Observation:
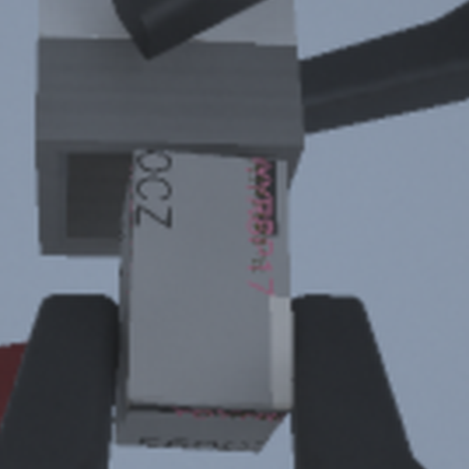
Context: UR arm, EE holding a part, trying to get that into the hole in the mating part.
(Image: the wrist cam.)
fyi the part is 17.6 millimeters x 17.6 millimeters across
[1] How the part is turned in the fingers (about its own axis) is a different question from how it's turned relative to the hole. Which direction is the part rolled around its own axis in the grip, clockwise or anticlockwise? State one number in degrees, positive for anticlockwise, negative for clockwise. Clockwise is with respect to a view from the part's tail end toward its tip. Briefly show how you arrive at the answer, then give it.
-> Across its tip, its midline runs from (128, 183) to (271, 194)
Square in the fingers, that would run from (127, 188) to (272, 189)
So it's rolled about 9° clockwise
Answer: -9
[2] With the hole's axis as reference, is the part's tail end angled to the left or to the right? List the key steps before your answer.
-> Tip at (200, 189)
30 mm back along its center line: (199, 426)
If it were straight, that would be at (207, 426)
The difference has a component of 8.8 px to the left
At about 8.99 px/mm, that's 8.8 / 8.99 = 1.0 mm
Its tail end leans asin(1.0 / 30) = 2° that way, so its tip points to the right
Answer: left
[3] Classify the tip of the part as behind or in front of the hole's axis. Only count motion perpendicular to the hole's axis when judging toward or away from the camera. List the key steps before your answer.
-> Tip at (200, 189), hole at (161, 205)
Gap along the axis ≈ 2.4 mm
Pushed straight in, it lands at (199, 172)
Its miss has a component of 32.6 px toward the viewer
Scale that way ≈ 3.79 px/mm
Offset = 32.6 / 3.79 = 8.6 mm
Answer: in front
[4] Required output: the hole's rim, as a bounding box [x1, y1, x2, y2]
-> [66, 156, 269, 248]
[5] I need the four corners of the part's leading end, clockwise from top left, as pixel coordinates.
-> (135, 147), (286, 158), (257, 226), (121, 216)
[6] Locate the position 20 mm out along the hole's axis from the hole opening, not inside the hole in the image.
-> (163, 351)
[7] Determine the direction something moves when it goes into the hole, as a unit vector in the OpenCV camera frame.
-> [-0.02, -0.91, 0.41]
